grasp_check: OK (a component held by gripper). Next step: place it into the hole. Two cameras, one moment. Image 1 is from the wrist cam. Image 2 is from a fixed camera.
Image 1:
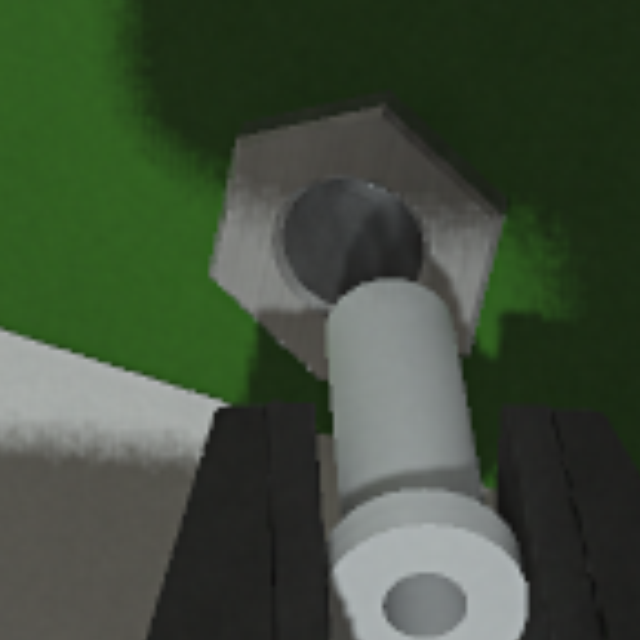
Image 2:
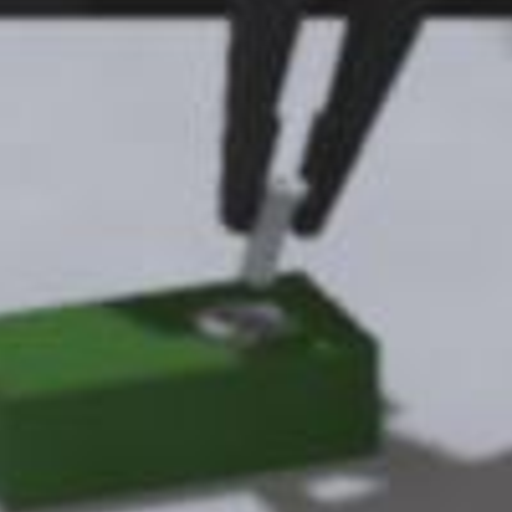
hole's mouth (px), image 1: (351, 250)
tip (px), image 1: (389, 332)
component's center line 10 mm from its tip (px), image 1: (408, 475)
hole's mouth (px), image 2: (239, 317)
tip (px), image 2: (255, 276)
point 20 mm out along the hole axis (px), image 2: (237, 206)
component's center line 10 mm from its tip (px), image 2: (270, 222)
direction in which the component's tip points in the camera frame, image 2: [-0.20, 0.82, 0.54]
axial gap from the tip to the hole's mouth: 6.9 mm
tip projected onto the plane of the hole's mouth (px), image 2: (256, 314)
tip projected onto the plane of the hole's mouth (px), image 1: (407, 265)
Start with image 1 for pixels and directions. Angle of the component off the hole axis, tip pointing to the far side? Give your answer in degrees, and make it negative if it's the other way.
-4
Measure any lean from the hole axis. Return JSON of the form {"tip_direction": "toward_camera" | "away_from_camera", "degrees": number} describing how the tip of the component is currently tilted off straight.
{"tip_direction": "toward_camera", "degrees": 4}
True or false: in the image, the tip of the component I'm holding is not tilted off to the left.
False
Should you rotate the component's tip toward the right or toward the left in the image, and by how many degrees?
Toward the right, 15°
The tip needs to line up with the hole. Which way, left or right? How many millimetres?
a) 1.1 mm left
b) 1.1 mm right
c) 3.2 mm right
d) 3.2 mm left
d
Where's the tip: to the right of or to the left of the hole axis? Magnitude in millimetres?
3.2 mm right
